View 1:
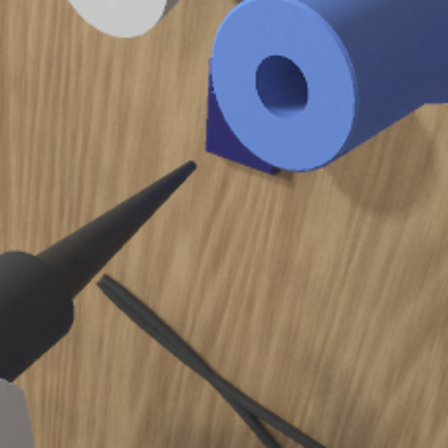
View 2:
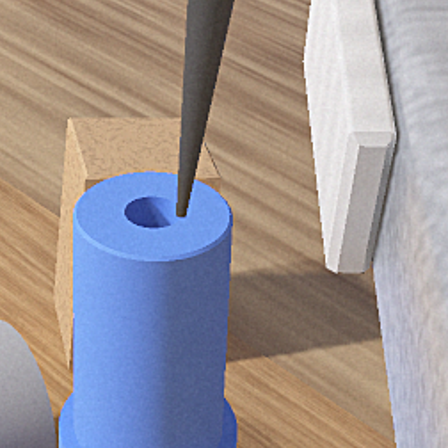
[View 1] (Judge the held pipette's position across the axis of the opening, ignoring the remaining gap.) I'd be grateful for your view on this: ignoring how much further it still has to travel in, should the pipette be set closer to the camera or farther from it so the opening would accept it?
closer

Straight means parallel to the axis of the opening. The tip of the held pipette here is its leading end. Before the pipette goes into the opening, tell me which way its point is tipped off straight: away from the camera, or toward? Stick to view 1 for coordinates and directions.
Away

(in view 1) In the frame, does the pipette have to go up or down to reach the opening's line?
It has to go up in the frame.

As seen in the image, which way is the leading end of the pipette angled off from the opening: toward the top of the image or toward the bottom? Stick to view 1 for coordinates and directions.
top

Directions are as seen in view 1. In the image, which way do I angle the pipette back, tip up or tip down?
Tip down
